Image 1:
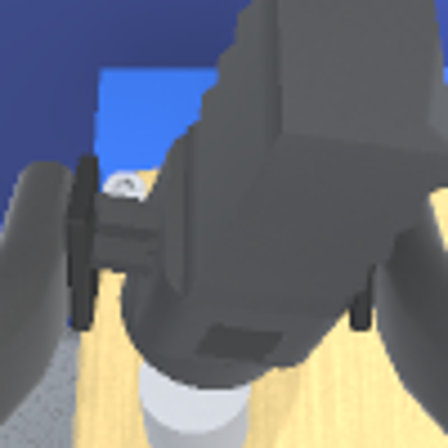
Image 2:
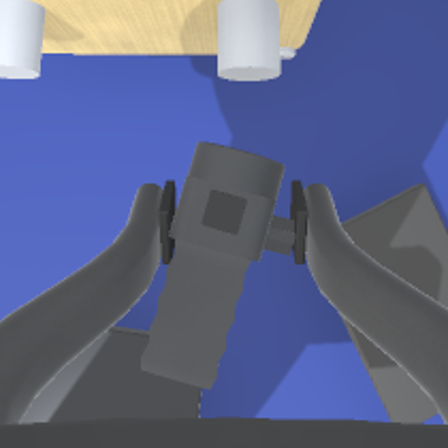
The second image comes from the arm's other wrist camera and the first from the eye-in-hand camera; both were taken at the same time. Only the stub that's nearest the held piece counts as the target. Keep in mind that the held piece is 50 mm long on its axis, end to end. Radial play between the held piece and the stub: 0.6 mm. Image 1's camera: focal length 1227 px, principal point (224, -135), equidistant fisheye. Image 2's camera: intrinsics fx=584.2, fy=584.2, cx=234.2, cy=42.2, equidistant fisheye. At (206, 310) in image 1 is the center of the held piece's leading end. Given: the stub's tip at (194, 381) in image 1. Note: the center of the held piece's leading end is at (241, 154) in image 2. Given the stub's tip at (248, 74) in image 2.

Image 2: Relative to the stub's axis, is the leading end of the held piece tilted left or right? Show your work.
Leading end at (241, 154)
50 mm back along its center line: (179, 367)
If it were straight, that would be at (241, 375)
The difference has a component of 61.7 px left
At about 4.58 px/mm, that's 61.7 / 4.58 = 13.5 mm
Its tail end leans asin(13.5 / 50) = 16° that way, so its leading end points right
Final answer: right

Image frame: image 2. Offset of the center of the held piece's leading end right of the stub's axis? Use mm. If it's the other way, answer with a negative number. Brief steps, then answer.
Leading end at (241, 154), stub at (248, 74)
Gap along the axis ≈ 17.9 mm
Pushed straight on, it lands at (241, 75)
Its miss has a component of 7.8 px left
Scale that way ≈ 4.44 px/mm
Offset = 7.8 / 4.44 = 1.8 mm
Final answer: -1.8

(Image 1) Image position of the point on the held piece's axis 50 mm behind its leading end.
(361, 54)

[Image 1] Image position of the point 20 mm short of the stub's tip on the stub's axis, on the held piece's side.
(190, 315)

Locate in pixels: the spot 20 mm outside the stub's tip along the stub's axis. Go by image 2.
(249, 163)

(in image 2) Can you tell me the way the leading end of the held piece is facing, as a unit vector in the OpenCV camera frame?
[0.27, -0.93, 0.27]

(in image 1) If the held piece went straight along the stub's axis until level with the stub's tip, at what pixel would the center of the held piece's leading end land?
(207, 370)
